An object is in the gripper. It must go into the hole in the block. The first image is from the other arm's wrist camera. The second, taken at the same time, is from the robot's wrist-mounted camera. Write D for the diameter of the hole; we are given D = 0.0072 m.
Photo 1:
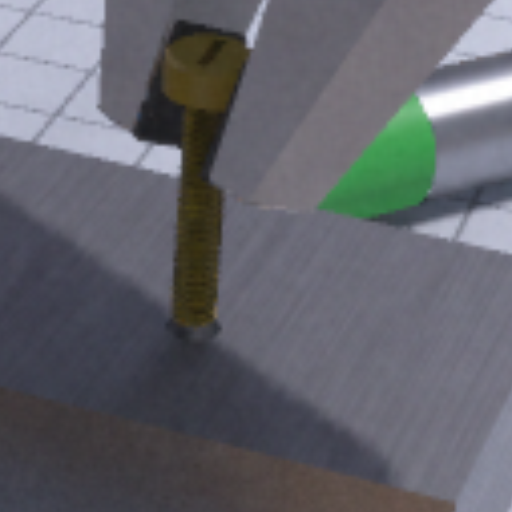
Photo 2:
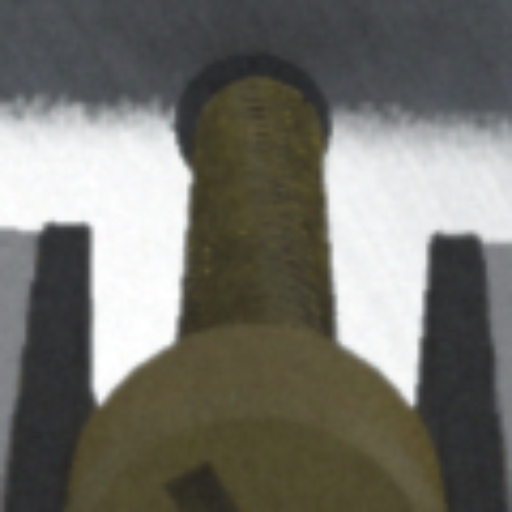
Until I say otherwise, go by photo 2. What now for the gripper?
It's lined up and straight, so push it straight in.
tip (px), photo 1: (192, 316)
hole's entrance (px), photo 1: (193, 326)
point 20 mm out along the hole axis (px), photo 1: (203, 190)
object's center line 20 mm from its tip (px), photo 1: (202, 179)
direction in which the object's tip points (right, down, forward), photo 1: [-0.08, 0.81, 0.58]
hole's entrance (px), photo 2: (252, 128)
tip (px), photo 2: (258, 139)
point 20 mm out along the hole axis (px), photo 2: (250, 310)
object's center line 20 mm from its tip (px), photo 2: (256, 327)
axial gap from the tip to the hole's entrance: 1.4 mm
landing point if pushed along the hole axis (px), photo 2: (258, 128)
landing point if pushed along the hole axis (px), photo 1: (192, 326)

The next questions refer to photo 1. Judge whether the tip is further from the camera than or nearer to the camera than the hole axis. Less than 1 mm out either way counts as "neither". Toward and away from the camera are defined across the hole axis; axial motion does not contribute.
neither

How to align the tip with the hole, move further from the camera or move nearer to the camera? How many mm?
0.2 mm nearer
